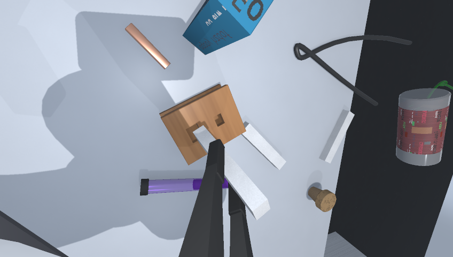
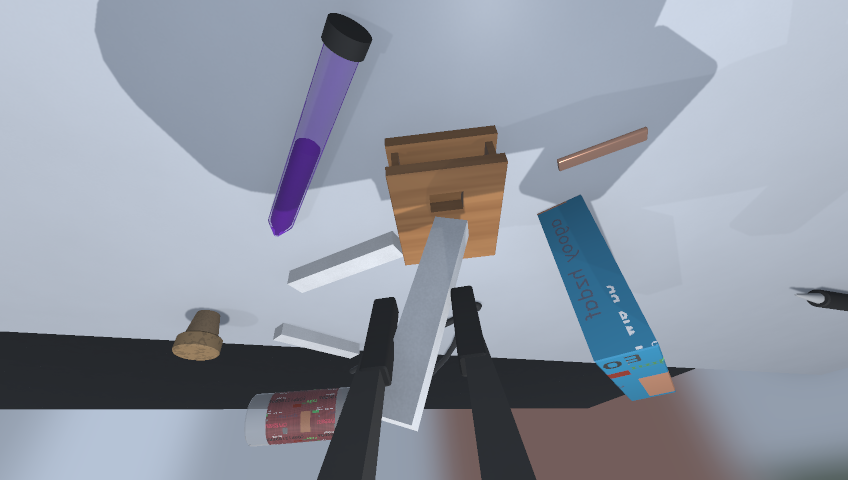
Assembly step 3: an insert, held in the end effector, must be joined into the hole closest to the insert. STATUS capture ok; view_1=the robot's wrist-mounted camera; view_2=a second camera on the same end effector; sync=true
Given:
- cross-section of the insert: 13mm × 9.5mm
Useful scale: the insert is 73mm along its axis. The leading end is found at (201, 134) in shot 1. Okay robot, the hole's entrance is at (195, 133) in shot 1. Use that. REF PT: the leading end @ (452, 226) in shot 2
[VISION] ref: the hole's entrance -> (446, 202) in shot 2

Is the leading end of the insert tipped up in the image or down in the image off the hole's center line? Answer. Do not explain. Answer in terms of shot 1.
Up
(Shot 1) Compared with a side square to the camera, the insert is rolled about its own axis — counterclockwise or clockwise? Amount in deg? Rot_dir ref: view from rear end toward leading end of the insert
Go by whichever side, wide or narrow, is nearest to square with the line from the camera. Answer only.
Clockwise, 7 deg
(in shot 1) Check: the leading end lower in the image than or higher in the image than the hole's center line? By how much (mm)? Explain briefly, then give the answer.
Leading end at (201, 134), hole at (195, 133)
Gap along the axis ≈ 10.7 mm
Pushed straight in, it lands at (197, 130)
Its miss has a component of 2.3 px up in the image
Scale that way ≈ 1.16 px/mm
Offset = 2.3 / 1.16 = 2.0 mm
So: Higher, 2.0 mm
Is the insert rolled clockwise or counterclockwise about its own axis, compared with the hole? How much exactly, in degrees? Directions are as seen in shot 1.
Counterclockwise, 4 deg
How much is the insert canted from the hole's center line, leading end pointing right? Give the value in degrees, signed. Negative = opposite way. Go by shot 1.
-10
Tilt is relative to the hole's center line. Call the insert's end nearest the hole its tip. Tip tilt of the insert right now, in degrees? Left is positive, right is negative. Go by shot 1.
+10°
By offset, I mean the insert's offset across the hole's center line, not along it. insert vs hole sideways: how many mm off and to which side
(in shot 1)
2.4 mm, right
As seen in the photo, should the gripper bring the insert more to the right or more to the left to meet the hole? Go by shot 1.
It should bring it more to the left.
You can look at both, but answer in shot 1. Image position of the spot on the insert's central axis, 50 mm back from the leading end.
(236, 178)
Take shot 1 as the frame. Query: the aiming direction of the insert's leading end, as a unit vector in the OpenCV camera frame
[-0.52, -0.50, 0.69]
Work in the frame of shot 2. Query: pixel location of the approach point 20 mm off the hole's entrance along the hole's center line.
(453, 239)
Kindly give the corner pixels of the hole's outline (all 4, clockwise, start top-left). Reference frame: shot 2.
(429, 195), (463, 191), (463, 208), (430, 212)
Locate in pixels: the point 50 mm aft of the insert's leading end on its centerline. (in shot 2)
(416, 344)
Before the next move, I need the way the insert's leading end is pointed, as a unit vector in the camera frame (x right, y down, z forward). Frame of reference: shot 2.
[0.28, -0.79, 0.55]
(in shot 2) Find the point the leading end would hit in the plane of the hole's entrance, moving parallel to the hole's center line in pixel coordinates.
(448, 206)
